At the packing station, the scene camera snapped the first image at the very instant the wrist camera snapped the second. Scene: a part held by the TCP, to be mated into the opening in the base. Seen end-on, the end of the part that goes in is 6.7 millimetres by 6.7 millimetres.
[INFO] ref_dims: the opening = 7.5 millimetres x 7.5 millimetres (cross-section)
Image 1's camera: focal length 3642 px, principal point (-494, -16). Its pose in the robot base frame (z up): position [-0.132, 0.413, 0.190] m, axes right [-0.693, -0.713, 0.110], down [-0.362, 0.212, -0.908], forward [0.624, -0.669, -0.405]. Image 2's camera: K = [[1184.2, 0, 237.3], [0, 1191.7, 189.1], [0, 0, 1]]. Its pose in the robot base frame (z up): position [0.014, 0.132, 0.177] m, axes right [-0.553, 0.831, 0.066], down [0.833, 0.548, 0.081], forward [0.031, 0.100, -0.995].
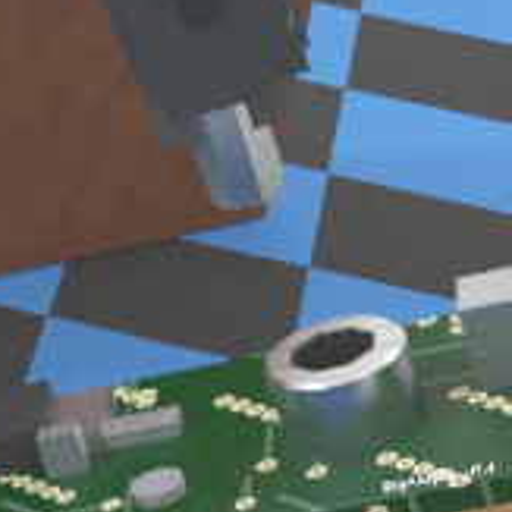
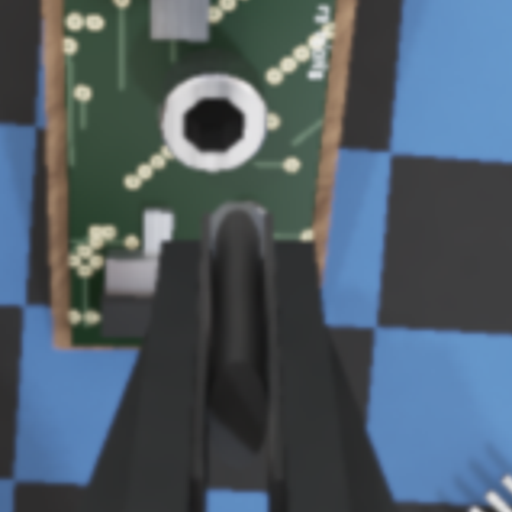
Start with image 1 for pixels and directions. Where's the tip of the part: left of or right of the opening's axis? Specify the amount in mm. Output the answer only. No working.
left, 2.8 mm
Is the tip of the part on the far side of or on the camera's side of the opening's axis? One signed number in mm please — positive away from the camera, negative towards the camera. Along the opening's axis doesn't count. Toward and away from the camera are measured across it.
-1.8
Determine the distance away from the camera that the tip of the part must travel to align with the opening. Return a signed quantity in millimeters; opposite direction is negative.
1.8
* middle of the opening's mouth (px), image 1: (332, 349)
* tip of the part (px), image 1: (250, 195)
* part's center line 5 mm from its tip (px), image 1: (235, 146)
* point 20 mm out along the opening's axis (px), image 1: (271, 159)
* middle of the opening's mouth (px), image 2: (213, 125)
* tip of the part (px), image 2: (237, 223)
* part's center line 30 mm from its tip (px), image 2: (237, 406)
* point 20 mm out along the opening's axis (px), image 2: (219, 214)
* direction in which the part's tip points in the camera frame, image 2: [0.00, -0.53, 0.85]
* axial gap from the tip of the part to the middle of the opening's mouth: 17.9 mm
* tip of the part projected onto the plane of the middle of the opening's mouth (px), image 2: (231, 143)
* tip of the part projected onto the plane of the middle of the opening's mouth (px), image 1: (305, 366)
